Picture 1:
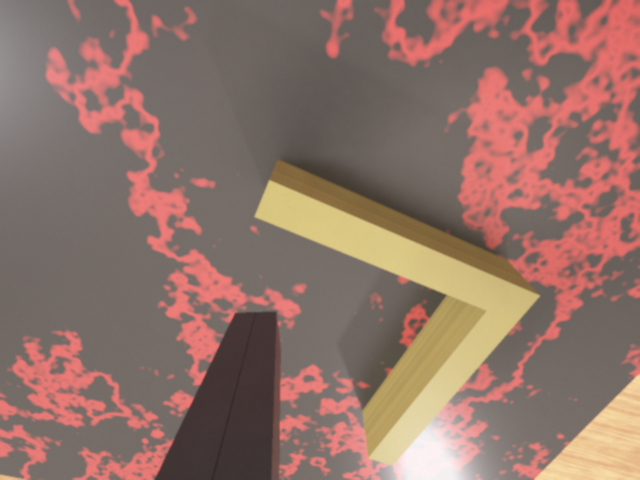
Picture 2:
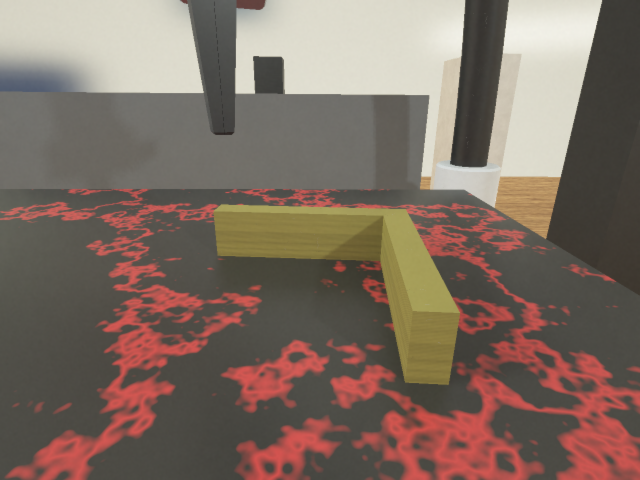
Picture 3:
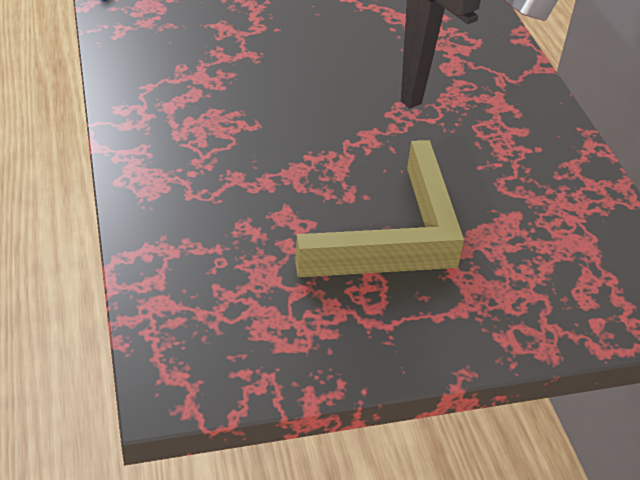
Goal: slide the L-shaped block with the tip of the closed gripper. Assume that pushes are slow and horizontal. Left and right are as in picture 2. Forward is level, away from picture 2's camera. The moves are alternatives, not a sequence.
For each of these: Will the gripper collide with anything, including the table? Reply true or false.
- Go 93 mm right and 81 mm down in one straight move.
true
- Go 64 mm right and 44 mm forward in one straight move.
false
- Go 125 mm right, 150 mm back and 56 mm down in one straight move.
false
